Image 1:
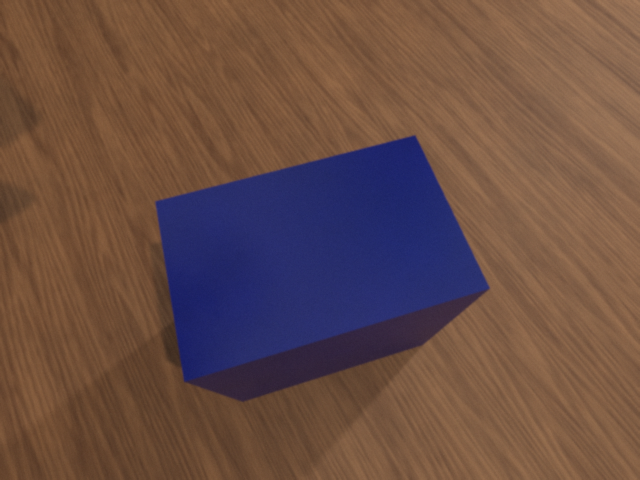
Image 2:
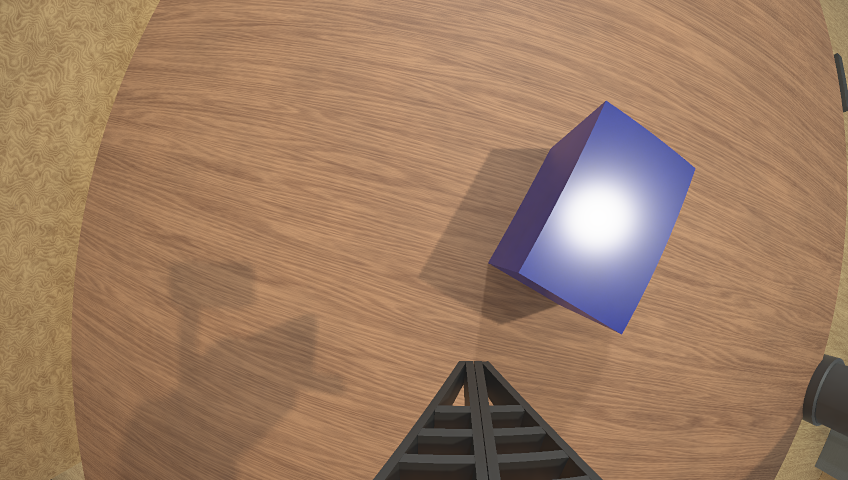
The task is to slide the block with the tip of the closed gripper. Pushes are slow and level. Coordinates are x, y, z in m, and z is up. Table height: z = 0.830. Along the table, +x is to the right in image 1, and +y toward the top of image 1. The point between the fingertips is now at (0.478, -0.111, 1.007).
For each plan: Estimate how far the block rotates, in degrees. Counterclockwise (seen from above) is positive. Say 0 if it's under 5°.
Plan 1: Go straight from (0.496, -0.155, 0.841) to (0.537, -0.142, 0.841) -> 0
